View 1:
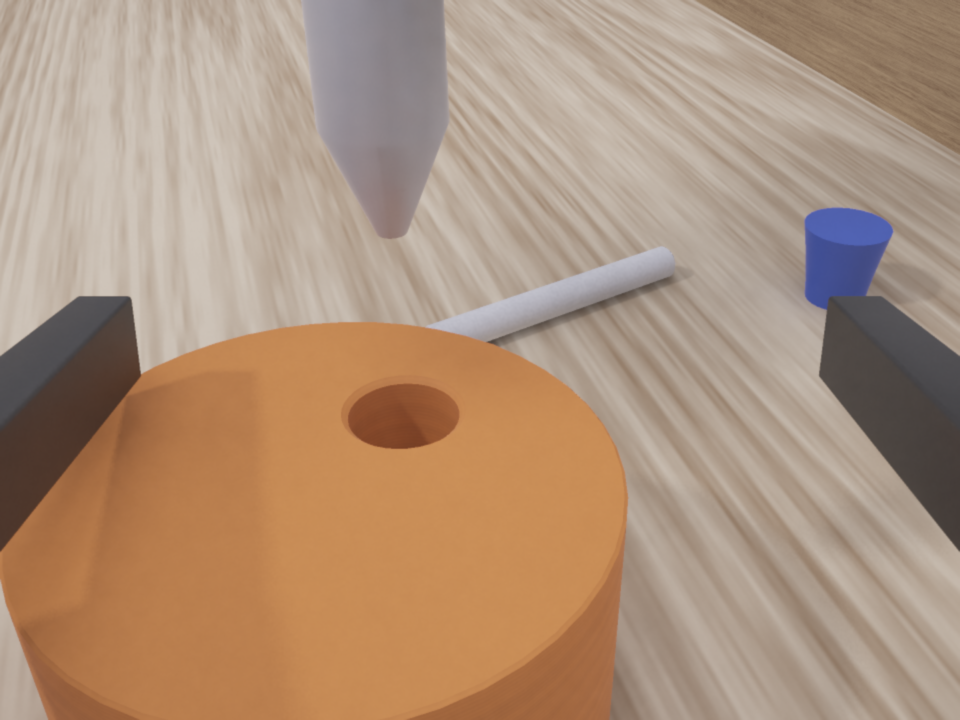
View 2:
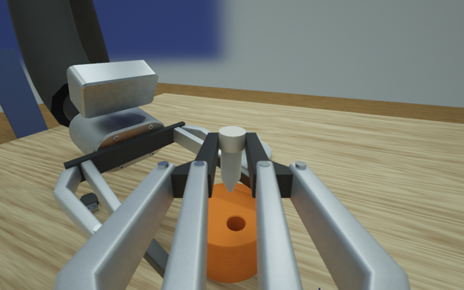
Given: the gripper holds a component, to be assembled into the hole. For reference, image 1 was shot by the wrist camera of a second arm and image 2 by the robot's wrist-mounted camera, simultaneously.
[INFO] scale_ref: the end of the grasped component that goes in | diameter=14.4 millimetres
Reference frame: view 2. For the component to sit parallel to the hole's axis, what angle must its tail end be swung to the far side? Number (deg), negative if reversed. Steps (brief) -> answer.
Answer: If it were straight, the component would be seen about 51° from end-on
It's seen about 51° from end-on
Its tail end leans 51 - 51 = 0°
=> 0
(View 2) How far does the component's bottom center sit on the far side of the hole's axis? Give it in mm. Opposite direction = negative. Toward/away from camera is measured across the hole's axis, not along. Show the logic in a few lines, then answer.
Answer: View 2: bottom at [230, 190], hole at [235, 222]
View 1: bottom at [392, 232], hole at [403, 410]
Let g be the gap along the axis, d the offset away from view 2's camera, and s the offset to the right in view 2
s ≈ -4.6 mm
In view 2 it looks 22.1 mm out along the axis: 0.69 g + 0.73 d + 0.01 s = 22.1
In view 1 it looks 20.4 mm out along the axis: 0.81 g - 0.31 d + 0.5 s = 20.4
Solving: g = 29.1 mm, d = 2.8 mm
=> 2.8
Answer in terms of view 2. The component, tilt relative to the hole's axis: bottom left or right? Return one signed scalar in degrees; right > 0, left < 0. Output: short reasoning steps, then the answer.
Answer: Bottom at [230, 190]
30 mm back along its center line: [231, 155]
If it were straight, that would be at [229, 155]
The difference has a component of 1.6 px right
At about 1.48 px/mm, that's 1.6 / 1.48 = 1.1 mm
Its tail end leans asin(1.1 / 30) = 2° that way, so its bottom points left
=> -2
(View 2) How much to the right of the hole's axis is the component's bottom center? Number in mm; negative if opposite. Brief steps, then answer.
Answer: Bottom at [230, 190], hole at [235, 222]
Gap along the axis ≈ 29.2 mm
Pushed straight in, it lands at [230, 219]
Its miss has a component of 5.8 px left
Scale that way ≈ 1.26 px/mm
Offset = 5.8 / 1.26 = 4.6 mm
=> -4.6
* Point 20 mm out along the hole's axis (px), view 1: [395, 279]
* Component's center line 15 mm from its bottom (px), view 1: [381, 103]
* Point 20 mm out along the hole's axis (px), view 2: [236, 203]
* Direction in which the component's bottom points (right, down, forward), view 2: [-0.03, 0.90, 0.44]
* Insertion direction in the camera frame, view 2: [0.00, 0.90, 0.44]
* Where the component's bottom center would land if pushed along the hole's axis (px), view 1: [404, 435]
